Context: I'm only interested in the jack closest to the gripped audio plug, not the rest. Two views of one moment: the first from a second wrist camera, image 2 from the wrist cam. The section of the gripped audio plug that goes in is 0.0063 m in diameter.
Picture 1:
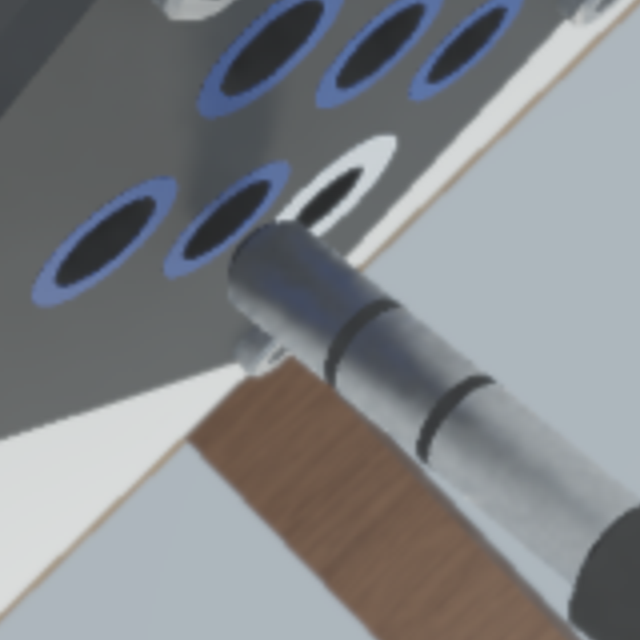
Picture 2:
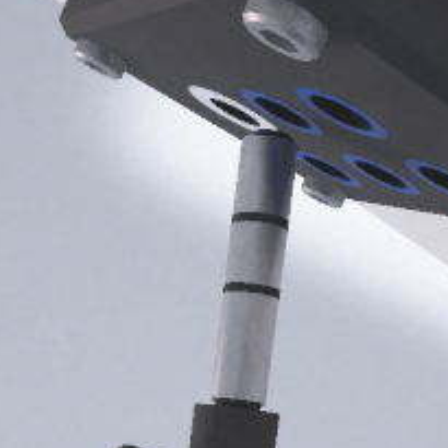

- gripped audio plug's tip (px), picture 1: (257,255)
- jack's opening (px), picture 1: (226,219)
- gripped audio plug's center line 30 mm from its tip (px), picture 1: (626,559)
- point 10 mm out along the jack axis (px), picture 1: (344,345)
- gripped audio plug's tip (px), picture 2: (270,135)
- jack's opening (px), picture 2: (282,112)
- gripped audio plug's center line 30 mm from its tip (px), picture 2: (237,409)
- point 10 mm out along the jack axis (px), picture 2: (242,199)
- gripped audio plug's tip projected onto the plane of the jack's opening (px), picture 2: (281,112)
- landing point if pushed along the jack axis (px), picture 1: (224,221)
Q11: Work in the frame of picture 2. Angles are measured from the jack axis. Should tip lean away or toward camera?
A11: toward
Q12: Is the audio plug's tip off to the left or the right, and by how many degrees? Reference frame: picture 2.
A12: The left, 18°
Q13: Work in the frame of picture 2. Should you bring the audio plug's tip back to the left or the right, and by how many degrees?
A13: The right, 18°
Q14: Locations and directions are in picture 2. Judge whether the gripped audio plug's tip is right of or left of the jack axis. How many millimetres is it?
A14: left, 0.1 mm
